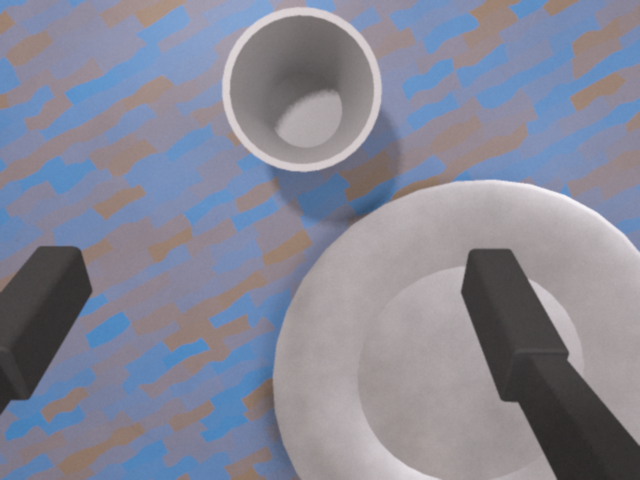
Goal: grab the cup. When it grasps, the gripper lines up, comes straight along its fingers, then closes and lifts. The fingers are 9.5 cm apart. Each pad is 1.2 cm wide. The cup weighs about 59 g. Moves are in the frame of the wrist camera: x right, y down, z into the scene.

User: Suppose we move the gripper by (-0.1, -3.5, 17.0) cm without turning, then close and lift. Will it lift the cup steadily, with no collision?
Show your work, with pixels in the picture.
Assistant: Open fingertips: (218, 192) and (381, 193)
Their height above the table: 3.4 cm
Way in: clear.
Between the pads: nothing. They close 1.5 cm to the side of it.
Answer: No

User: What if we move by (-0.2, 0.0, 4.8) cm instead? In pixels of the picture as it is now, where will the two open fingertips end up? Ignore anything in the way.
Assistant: (144, 261) and (419, 263)

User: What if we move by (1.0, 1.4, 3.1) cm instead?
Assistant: (163, 307) and (466, 309)
